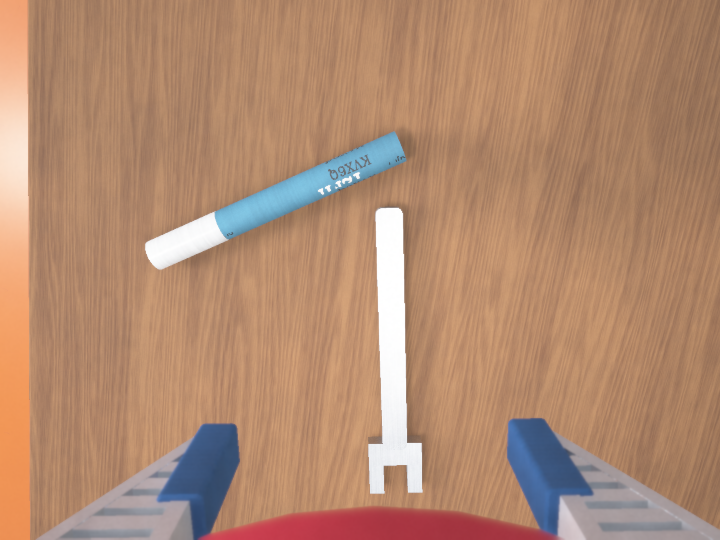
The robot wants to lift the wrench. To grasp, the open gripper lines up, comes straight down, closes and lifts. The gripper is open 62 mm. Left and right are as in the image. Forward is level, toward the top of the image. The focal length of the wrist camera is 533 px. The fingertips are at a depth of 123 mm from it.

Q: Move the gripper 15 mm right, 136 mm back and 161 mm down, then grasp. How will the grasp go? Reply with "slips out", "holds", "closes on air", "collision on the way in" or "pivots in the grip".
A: closes on air
